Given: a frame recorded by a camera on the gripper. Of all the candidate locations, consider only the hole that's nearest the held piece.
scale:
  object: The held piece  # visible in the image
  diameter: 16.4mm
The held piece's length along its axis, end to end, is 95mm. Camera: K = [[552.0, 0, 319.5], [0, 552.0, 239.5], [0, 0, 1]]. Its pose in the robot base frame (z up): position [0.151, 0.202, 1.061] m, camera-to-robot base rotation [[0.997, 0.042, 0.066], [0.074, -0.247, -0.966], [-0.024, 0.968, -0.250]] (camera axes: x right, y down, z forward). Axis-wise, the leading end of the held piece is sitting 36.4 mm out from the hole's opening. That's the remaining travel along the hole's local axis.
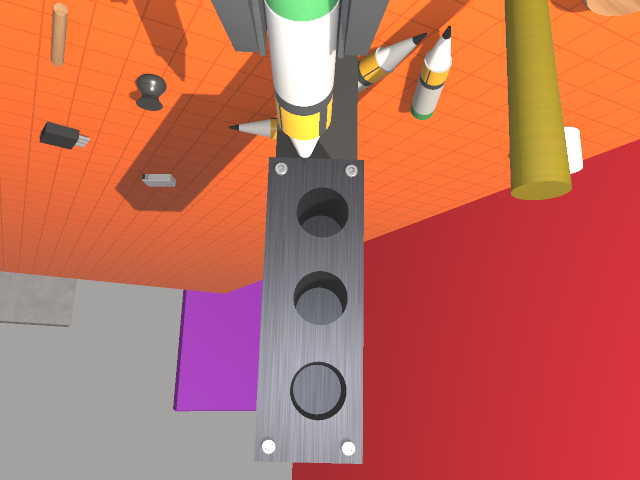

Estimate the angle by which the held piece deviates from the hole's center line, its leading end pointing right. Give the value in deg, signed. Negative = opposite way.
0
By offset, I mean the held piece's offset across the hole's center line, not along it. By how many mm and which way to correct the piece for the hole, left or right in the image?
7.3 mm right
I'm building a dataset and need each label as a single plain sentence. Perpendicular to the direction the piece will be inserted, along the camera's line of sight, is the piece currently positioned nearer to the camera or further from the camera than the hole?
It is positioned further from the camera.
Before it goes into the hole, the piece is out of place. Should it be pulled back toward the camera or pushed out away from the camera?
Pulled back
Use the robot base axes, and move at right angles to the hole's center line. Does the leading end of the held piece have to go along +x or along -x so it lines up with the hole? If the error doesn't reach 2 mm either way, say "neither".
+x
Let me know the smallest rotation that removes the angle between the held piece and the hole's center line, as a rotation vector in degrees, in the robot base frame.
[2, 0, 0]
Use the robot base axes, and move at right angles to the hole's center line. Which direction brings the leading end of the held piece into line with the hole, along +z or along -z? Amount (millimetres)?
+z, 7.7 mm
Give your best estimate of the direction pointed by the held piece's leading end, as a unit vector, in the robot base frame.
[0.06, -1.00, 0.04]
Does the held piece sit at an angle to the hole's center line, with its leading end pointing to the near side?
Yes
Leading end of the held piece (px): (305, 161)
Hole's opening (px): (322, 212)
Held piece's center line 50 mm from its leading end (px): (303, 83)
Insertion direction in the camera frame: [-0.02, 0.25, 0.97]
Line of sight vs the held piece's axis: 25°
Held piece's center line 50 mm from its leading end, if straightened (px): (303, 89)
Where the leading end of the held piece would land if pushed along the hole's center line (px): (305, 194)
